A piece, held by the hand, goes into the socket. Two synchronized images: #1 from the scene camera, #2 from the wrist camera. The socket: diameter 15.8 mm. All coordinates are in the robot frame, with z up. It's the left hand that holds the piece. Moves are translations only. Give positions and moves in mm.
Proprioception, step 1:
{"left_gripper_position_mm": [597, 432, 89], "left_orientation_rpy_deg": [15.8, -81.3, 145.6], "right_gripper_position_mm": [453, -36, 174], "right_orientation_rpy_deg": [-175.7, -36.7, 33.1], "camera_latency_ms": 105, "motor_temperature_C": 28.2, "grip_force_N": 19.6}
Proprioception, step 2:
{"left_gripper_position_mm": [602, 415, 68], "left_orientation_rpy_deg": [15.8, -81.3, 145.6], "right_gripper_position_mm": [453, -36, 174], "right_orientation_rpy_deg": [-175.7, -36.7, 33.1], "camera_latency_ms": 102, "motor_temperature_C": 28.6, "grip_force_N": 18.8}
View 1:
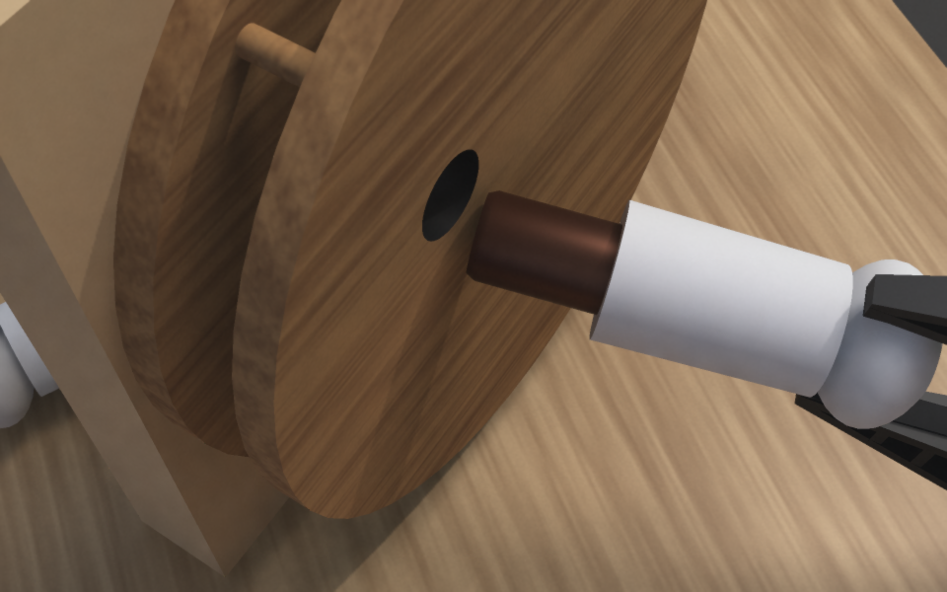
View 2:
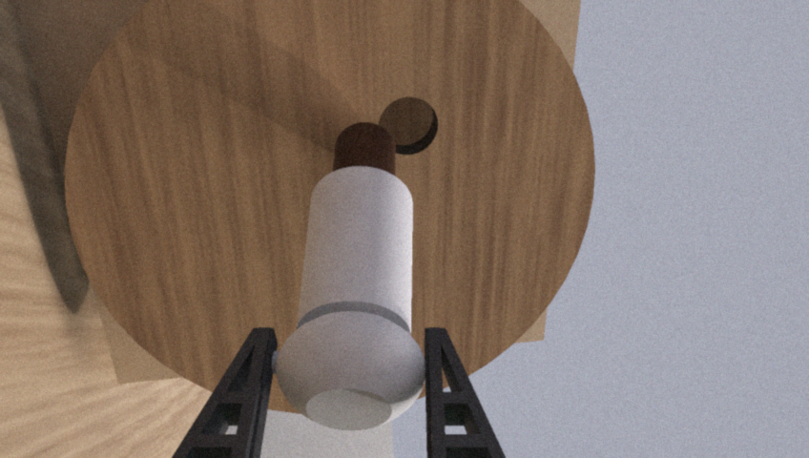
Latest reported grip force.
18.8 N
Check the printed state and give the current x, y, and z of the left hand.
[602, 415, 68]
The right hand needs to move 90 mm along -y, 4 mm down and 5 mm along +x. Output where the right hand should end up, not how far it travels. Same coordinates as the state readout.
[458, -126, 170]
